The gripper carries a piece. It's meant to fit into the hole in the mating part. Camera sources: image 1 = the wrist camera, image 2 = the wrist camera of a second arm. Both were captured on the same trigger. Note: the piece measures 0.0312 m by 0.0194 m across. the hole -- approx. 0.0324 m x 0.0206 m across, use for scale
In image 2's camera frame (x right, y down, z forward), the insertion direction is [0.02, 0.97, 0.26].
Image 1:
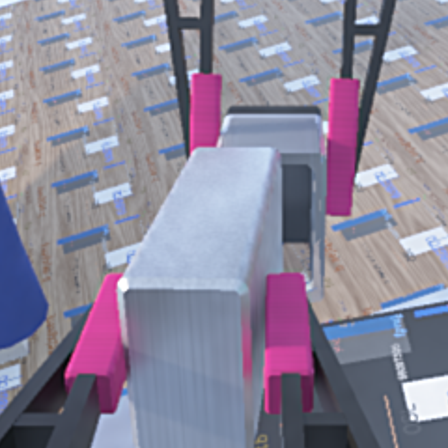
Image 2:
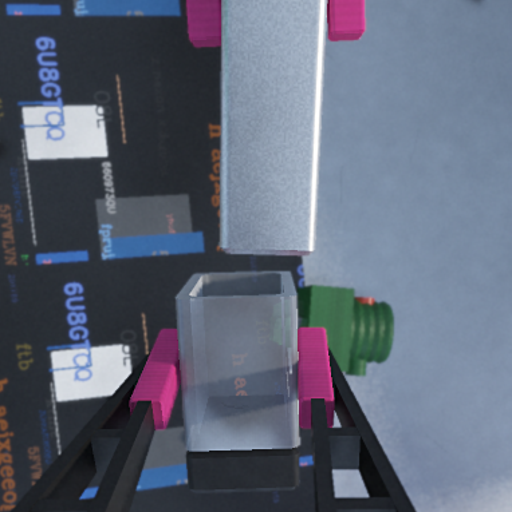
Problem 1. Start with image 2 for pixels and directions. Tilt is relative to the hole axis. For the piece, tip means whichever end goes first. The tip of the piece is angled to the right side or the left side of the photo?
It is angled to the left side.
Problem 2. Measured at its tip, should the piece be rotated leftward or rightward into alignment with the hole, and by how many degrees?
Rightward, 3°
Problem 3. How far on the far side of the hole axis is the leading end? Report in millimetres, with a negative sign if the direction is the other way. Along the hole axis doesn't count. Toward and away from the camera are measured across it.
-7.7
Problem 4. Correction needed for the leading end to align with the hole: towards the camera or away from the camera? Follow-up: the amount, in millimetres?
7.7 mm away
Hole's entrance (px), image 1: (270, 230)
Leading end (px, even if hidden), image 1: (238, 214)
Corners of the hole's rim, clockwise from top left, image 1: (224, 164), (315, 164), (313, 292), (228, 291)
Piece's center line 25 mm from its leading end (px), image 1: (224, 259)
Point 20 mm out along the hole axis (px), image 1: (268, 265)
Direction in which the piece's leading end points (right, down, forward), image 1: [0.09, -0.42, 0.90]
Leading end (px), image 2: (266, 247)
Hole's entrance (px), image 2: (239, 283)
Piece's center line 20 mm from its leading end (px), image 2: (269, 153)
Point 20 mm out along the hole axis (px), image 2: (235, 197)
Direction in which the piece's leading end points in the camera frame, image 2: [-0.03, 0.97, 0.26]
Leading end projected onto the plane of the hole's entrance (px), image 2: (267, 288)
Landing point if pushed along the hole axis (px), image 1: (241, 199)
